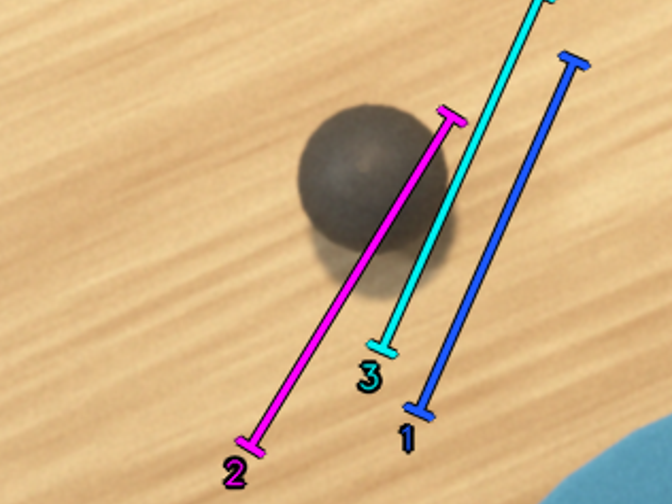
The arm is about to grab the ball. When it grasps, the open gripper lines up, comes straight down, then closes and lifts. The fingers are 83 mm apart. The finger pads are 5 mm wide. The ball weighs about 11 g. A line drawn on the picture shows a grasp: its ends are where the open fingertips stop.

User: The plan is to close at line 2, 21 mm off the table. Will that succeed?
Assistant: No.
